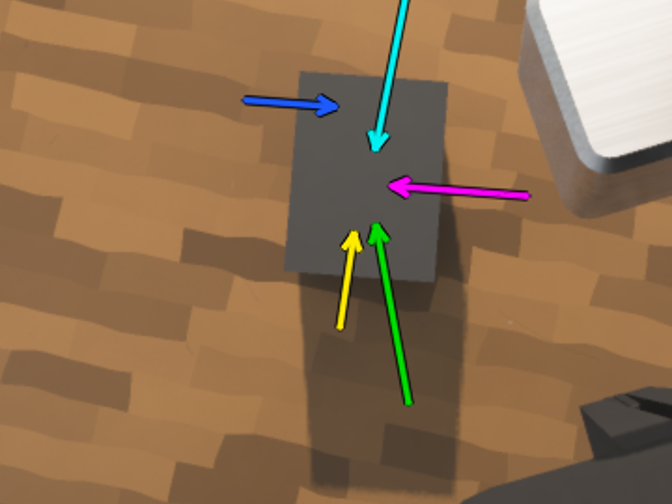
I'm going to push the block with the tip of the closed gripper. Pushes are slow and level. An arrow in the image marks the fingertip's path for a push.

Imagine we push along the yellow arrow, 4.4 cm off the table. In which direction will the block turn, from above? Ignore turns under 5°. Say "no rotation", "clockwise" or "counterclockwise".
no rotation
